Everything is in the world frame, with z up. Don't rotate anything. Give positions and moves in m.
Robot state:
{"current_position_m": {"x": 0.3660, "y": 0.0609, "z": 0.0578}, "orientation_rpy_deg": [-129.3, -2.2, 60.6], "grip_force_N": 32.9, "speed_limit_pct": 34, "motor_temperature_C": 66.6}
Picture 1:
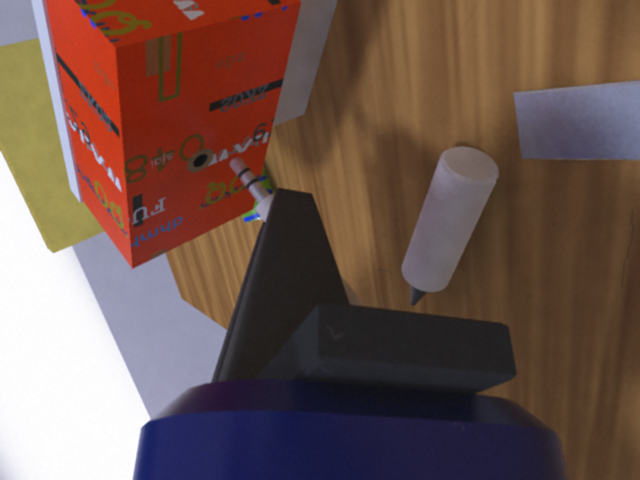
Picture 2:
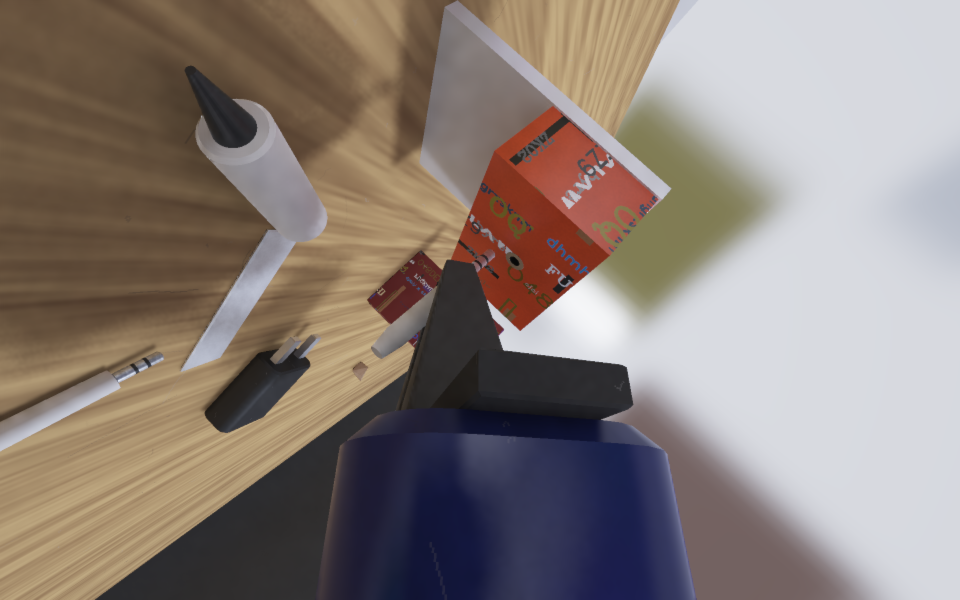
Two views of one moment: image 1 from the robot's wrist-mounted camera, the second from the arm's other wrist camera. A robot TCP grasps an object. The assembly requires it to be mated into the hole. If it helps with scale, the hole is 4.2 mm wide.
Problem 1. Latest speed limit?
34%
